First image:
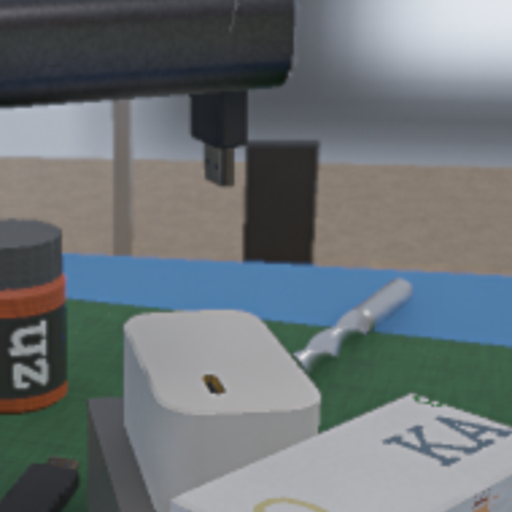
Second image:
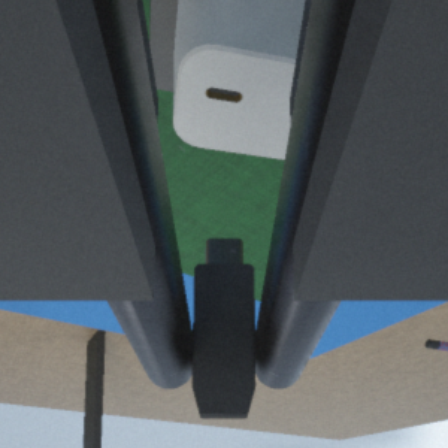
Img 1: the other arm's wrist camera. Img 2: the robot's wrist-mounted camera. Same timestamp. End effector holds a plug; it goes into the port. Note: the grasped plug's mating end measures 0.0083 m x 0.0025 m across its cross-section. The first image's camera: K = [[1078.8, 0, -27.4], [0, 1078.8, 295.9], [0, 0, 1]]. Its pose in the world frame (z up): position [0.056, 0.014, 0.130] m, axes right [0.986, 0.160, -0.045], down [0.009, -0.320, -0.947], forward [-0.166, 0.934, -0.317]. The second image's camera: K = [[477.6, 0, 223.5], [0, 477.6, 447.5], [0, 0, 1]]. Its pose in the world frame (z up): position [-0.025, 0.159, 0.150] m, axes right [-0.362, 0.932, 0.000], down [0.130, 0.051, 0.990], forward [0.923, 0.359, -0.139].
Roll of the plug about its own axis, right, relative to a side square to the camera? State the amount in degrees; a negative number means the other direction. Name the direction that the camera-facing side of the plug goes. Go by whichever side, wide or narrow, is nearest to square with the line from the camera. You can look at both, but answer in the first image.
24.0
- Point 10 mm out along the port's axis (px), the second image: (224, 133)
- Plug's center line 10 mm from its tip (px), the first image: (218, 123)
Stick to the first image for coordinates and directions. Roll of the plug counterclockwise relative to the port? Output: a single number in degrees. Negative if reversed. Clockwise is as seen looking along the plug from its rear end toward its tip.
10.8
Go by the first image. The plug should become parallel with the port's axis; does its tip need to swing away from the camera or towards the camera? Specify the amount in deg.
Towards, 1.3°
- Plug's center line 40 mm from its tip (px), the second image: (223, 415)
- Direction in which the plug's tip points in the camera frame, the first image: [0.09, 0.94, 0.33]
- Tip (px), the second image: (224, 240)
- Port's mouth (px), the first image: (213, 384)
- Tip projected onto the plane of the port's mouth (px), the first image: (213, 384)
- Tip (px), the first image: (219, 182)
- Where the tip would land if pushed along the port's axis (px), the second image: (224, 95)
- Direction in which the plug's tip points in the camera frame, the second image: [0.00, -0.98, 0.19]
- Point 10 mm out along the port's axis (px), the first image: (215, 331)
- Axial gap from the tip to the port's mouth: 37 mm
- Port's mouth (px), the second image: (224, 95)
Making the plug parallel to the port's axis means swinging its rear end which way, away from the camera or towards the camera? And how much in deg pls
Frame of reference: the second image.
Away, 2.7°
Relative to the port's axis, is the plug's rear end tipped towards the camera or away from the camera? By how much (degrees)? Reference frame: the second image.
Towards, 2.7°
